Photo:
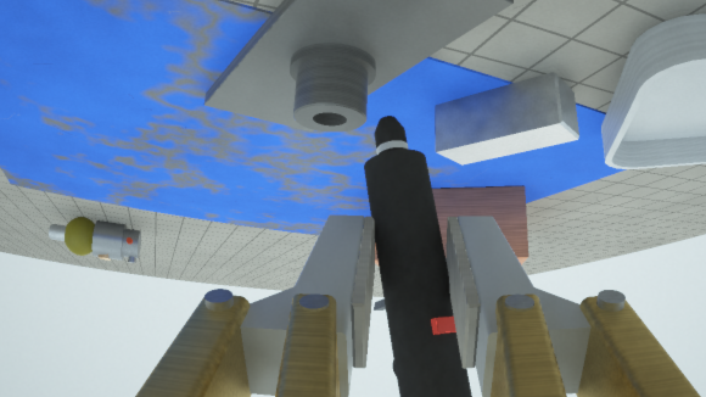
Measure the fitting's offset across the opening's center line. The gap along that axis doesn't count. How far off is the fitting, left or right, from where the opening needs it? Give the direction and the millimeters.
14.3 mm right
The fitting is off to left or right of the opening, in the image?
Right
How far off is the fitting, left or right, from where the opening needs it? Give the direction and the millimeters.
14.3 mm right
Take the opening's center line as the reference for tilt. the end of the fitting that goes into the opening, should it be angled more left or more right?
right
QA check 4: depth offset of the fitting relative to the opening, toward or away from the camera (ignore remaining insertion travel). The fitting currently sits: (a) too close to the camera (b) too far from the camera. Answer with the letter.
a
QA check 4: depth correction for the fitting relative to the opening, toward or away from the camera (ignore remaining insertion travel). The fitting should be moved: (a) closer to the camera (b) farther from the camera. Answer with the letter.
b
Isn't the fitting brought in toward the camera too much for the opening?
Yes
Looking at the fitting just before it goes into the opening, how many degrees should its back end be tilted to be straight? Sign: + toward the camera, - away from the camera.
-6.2°
